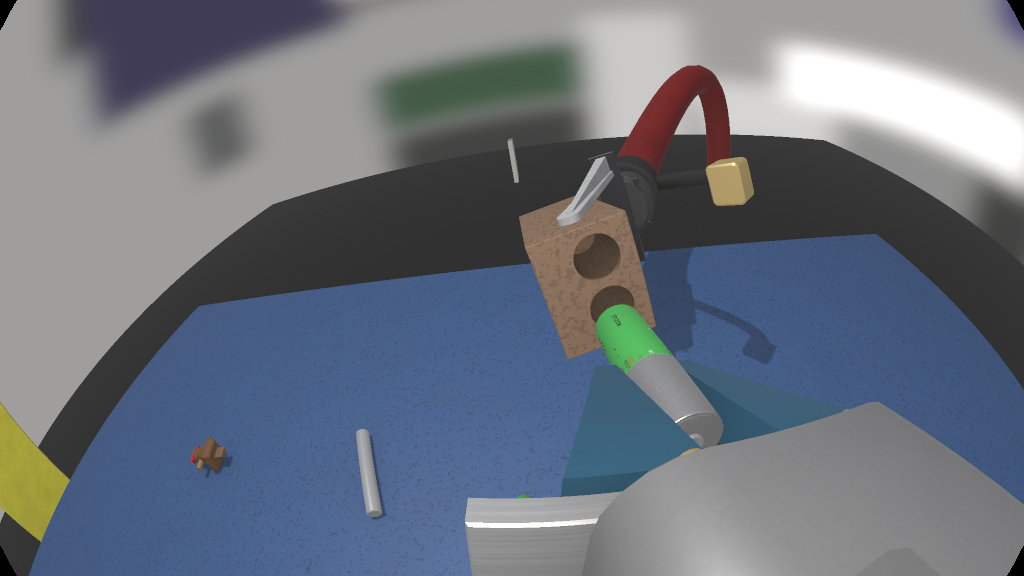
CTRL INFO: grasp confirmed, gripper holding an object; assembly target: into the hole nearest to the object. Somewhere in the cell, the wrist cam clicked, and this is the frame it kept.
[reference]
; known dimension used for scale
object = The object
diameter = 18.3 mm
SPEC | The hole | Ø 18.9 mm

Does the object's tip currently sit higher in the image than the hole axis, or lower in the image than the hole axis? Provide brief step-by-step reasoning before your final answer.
Tip at (618, 326), hole at (612, 307)
Gap along the axis ≈ 10.7 mm
Pushed straight in, it lands at (611, 315)
Its miss has a component of 7.8 px toward the bottom of the picture
Scale that way ≈ 2.29 px/mm
Offset = 7.8 / 2.29 = 3.4 mm
Final answer: Lower
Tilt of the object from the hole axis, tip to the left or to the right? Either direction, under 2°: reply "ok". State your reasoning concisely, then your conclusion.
Tip at (618, 326)
50 mm back along its center line: (668, 405)
If it were straight, that would be at (668, 405)
The difference has a component of 0.0 px to the left
At about 3.38 px/mm, that's 0.0 / 3.38 = 0.0 mm
Its rear end leans asin(0.0 / 50) = 0° that way
Final answer: ok
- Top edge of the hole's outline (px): (615, 285)
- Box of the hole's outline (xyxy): [590, 285, 634, 328]
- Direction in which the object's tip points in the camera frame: [-0.01, -0.32, 0.95]
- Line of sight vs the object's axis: 30°
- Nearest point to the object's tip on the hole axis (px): (620, 318)
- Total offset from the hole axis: 3.4 mm
